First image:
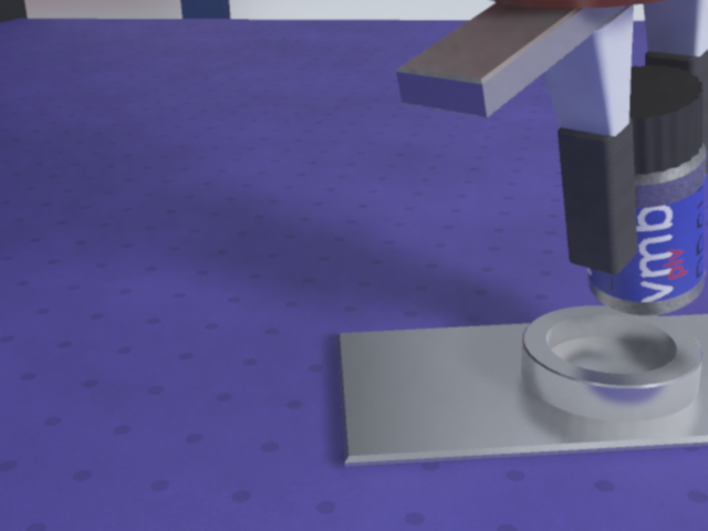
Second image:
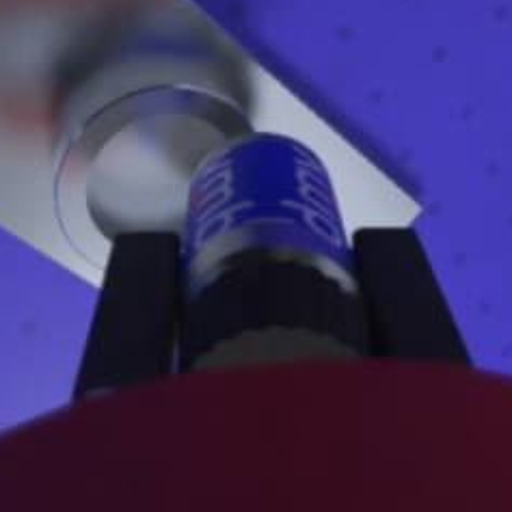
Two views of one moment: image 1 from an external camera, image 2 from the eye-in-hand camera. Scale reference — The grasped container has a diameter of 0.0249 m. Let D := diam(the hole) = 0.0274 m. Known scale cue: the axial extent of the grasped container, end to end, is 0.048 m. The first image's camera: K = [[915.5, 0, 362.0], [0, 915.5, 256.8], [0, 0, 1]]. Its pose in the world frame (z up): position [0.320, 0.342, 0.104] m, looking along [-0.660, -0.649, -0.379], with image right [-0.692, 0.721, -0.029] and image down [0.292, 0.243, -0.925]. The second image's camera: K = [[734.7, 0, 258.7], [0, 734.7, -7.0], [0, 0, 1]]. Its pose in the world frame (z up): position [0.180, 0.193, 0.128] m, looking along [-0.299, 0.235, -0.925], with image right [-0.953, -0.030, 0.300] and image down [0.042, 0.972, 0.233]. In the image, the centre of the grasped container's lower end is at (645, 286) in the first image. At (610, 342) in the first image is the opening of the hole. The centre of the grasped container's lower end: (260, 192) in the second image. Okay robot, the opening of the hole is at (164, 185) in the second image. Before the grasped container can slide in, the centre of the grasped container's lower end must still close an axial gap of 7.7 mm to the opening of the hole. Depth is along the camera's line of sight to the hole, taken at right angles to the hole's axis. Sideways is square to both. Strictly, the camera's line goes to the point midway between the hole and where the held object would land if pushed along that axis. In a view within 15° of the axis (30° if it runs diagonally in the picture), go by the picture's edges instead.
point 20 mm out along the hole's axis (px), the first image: (617, 256)
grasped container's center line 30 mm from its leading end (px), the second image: (269, 307)

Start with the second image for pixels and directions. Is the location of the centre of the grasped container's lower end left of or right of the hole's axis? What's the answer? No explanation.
right

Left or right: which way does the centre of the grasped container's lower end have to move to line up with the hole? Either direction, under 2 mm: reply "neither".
left
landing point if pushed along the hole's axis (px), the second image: (248, 172)

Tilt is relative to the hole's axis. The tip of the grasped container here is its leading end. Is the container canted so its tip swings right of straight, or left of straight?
Right

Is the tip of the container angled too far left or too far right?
Too far right
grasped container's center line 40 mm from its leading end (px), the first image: (640, 128)
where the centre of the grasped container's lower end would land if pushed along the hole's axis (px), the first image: (642, 317)
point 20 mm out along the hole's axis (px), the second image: (188, 248)
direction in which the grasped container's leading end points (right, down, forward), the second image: [-0.04, -0.25, 0.97]
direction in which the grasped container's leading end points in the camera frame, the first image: [0.20, 0.81, 0.55]

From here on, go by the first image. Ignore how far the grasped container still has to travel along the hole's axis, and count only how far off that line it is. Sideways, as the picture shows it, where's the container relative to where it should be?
Too far right

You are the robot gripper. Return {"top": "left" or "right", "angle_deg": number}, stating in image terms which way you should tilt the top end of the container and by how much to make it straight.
{"top": "right", "angle_deg": 6}
